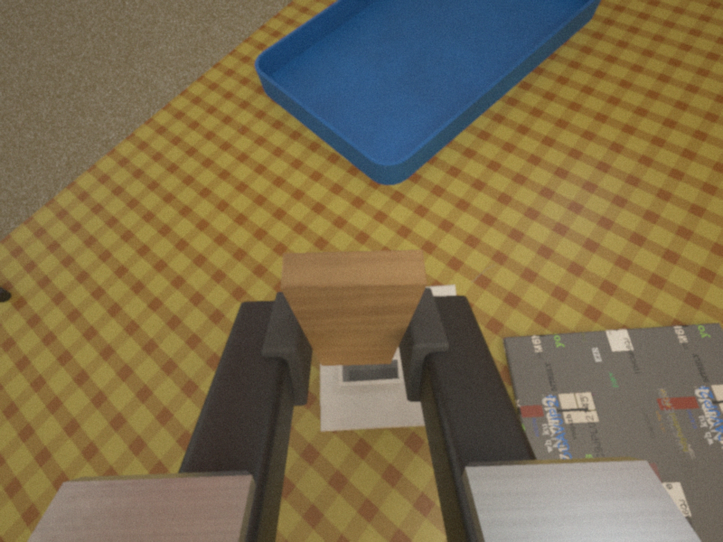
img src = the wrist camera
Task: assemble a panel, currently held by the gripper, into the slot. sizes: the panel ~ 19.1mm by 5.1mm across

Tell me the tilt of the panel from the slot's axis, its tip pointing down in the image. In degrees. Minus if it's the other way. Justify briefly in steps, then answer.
Tip at [356, 355]
50 mm back along its center line: [354, 288]
If it were straight, that would be at [321, 300]
The difference has a component of 11.9 px up in the image
At about 6.27 px/mm, that's 11.9 / 6.27 = 1.9 mm
Its back end leans asin(1.9 / 50) = 2° that way, so its tip points down in the image
Answer: 2
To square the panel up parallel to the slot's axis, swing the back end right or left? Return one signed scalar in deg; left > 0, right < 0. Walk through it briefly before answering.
Tip at [356, 355]
50 mm back along its center line: [354, 288]
If it were straight, that would be at [321, 300]
The difference has a component of 32.1 px right
At about 6.57 px/mm, that's 32.1 / 6.57 = 4.9 mm
Its back end leans asin(4.9 / 50) = 6° that way, so its tip points left
Answer: 6
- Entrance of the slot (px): [370, 370]
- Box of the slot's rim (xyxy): [341, 359, 399, 382]
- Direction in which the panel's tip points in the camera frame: [0.00, 0.41, 0.91]
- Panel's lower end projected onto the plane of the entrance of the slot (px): [365, 370]
